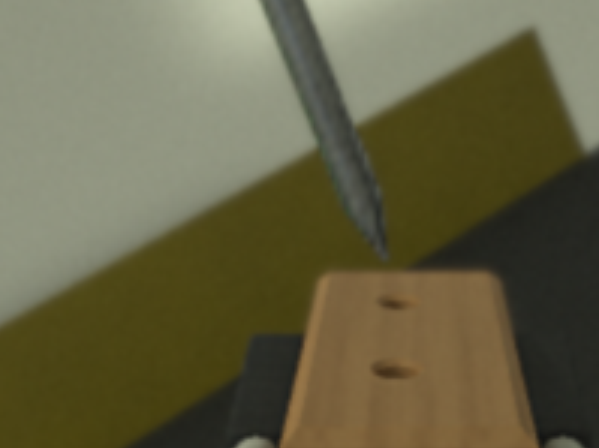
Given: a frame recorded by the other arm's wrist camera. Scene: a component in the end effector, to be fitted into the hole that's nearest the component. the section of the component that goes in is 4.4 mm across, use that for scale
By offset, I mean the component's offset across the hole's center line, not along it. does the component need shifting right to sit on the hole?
yes
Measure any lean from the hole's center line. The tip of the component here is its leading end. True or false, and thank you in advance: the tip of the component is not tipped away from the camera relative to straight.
True
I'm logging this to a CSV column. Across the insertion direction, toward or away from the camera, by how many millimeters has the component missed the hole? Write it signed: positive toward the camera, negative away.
4
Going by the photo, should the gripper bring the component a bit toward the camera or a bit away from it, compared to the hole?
A bit away from the camera, 4 mm.
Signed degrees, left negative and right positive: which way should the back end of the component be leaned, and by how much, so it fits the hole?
+21°
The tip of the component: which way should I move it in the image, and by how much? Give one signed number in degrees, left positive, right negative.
21°
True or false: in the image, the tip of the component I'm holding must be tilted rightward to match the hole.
False
